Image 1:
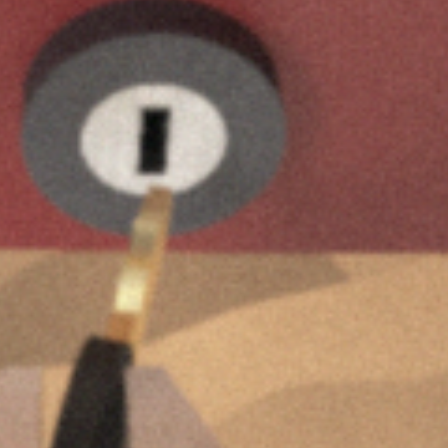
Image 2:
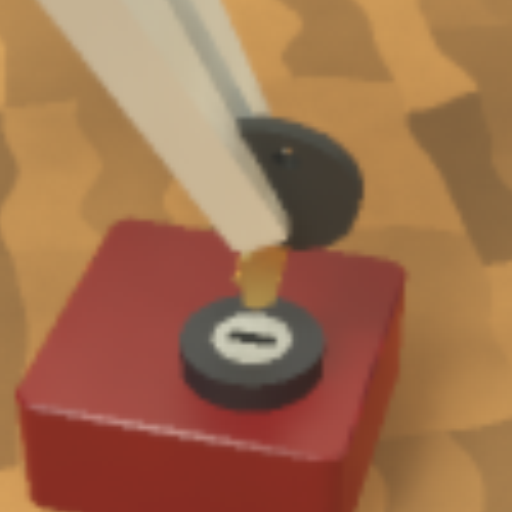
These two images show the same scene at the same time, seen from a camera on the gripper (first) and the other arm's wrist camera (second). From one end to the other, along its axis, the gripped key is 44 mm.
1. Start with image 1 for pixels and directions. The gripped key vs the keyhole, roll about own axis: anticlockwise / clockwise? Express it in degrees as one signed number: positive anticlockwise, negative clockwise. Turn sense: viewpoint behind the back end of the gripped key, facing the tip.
+2

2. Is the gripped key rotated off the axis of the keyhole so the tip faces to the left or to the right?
right

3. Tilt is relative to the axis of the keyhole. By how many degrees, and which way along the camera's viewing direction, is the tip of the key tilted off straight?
12° toward the camera
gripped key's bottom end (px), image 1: (160, 192)
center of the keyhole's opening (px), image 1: (153, 141)
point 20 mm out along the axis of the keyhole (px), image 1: (162, 291)
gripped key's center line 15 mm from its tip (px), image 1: (125, 330)
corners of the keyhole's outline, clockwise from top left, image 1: (140, 106), (171, 106), (166, 174), (136, 174)
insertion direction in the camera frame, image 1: [0.01, -0.63, 0.78]
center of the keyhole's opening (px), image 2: (252, 338)
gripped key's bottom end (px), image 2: (251, 302)
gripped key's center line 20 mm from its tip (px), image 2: (269, 230)
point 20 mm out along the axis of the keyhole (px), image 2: (251, 245)
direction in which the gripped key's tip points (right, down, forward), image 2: [-0.18, 0.50, 0.85]
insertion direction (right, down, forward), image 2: [-0.02, 0.72, 0.69]
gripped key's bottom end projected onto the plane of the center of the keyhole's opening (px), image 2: (251, 337)
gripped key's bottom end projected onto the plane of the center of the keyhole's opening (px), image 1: (157, 139)
